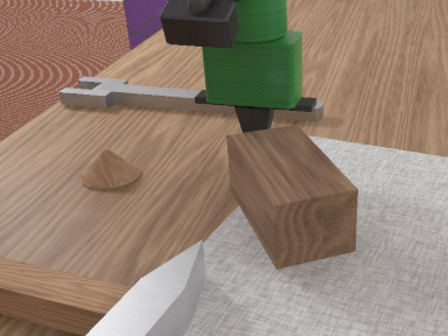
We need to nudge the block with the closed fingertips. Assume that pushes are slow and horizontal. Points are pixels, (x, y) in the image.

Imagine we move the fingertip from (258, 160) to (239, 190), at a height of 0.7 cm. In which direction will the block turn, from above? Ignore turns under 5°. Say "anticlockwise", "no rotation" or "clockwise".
anticlockwise

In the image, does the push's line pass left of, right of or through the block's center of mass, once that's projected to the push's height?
Left of it

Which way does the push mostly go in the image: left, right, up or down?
down
